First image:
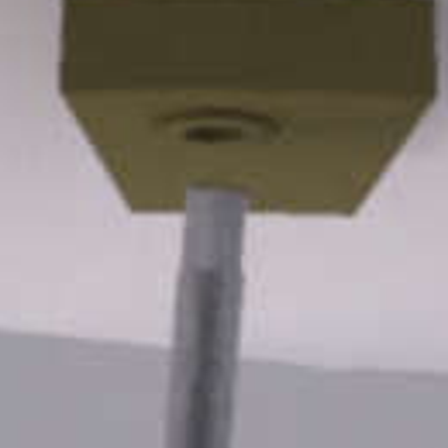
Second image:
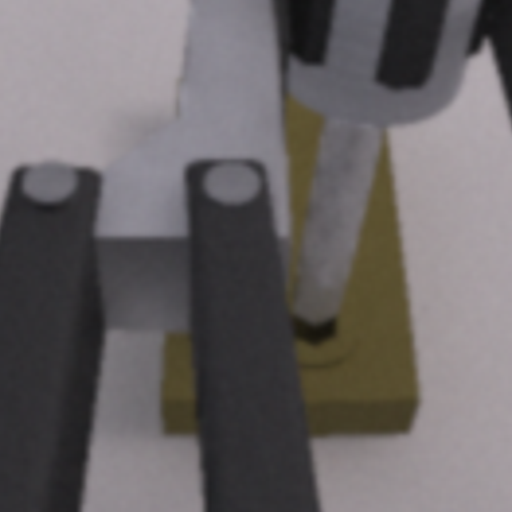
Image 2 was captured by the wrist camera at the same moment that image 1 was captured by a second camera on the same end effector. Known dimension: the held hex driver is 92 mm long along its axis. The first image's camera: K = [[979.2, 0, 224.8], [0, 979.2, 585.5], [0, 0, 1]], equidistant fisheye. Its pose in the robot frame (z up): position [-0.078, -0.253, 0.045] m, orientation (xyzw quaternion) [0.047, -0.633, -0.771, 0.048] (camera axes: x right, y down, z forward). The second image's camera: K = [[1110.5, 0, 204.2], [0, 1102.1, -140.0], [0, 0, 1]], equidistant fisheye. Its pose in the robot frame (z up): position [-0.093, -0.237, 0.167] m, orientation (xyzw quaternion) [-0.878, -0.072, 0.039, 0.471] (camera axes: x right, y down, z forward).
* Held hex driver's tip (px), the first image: (217, 189)
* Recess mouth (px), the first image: (213, 136)
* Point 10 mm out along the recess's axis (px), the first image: (212, 217)
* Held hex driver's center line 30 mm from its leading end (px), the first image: (198, 441)
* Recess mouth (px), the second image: (314, 325)
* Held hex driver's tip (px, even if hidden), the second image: (314, 305)
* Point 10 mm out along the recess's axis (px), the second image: (318, 290)
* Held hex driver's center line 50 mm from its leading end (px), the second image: (366, 66)
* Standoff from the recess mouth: 6.7 mm
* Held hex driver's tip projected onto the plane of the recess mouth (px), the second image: (311, 328)
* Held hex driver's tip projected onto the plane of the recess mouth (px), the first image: (218, 134)
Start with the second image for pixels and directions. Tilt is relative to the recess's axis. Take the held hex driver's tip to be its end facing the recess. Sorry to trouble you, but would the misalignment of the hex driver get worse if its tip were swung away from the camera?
No
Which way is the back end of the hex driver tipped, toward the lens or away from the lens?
Away from the lens
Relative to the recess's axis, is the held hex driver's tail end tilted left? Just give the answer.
No
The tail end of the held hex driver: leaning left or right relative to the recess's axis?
Right
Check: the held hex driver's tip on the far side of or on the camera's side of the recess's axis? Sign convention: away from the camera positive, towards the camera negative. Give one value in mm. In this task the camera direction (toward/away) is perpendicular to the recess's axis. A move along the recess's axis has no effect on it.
-0.7
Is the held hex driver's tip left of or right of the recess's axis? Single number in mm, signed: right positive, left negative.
-0.4
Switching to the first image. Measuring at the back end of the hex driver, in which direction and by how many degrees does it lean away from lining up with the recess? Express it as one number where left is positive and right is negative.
+4°
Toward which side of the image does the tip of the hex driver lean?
Right
